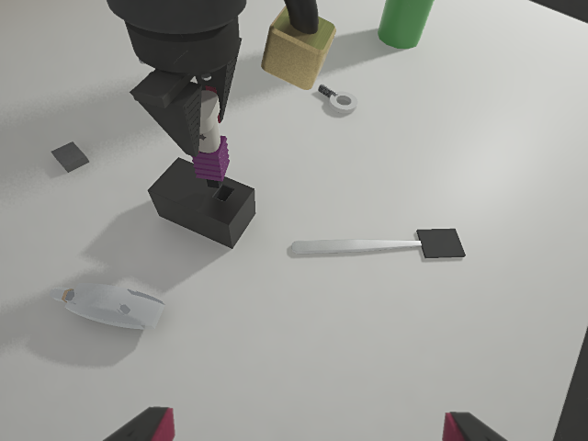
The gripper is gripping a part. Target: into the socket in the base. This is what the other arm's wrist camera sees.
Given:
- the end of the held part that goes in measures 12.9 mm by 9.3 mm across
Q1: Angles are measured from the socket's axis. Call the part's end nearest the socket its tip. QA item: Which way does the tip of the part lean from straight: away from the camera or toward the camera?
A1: The tip leans 2° toward the camera.
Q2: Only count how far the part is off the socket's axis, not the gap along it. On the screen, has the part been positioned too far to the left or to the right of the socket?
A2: It has been positioned too far to the left.
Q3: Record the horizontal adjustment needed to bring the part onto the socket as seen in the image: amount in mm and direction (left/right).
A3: 5 mm right
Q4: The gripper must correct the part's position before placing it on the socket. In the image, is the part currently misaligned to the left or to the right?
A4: To the left
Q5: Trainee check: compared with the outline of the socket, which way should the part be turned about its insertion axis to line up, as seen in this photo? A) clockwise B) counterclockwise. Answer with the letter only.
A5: A
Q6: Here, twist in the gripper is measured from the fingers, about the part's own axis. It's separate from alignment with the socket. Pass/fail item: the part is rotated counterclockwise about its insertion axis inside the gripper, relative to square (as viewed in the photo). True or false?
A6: True
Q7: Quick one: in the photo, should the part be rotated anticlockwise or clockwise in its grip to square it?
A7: It should be rotated clockwise in its grip.
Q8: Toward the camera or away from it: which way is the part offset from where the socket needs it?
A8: Away
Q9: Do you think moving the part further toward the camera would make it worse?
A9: No
